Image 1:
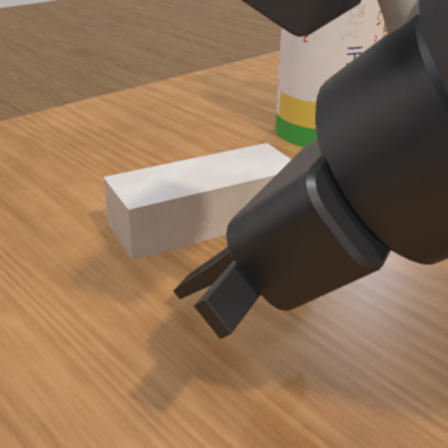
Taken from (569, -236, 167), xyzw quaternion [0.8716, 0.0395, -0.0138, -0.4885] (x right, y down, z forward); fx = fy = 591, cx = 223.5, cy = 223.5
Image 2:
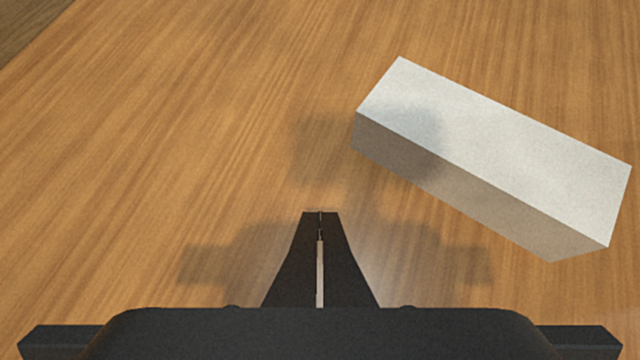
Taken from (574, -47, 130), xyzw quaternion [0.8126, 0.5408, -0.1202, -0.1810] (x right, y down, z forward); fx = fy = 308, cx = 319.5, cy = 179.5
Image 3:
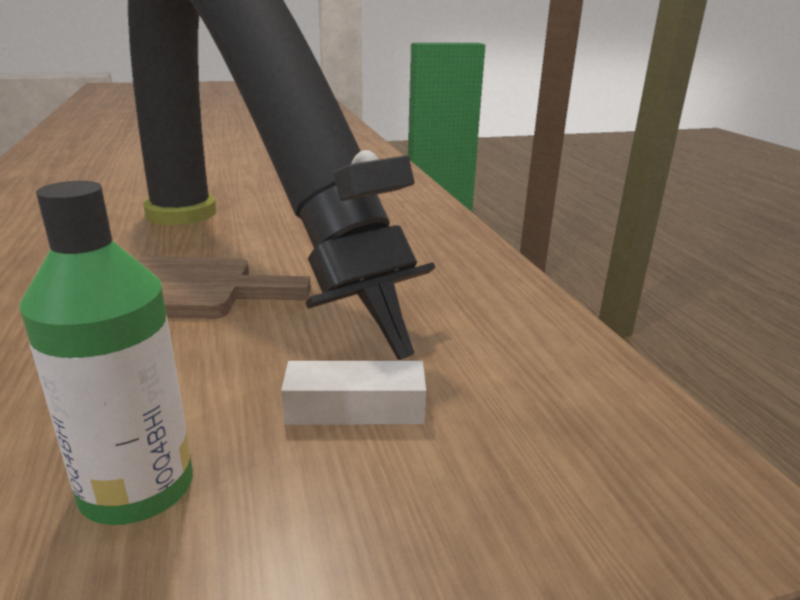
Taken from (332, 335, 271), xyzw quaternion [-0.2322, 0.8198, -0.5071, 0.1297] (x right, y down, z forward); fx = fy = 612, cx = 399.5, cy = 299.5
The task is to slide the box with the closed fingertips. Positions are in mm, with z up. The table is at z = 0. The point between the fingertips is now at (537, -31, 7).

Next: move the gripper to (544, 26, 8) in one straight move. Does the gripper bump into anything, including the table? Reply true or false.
true

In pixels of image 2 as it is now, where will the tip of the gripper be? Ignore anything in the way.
(446, 182)

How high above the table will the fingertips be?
8 mm
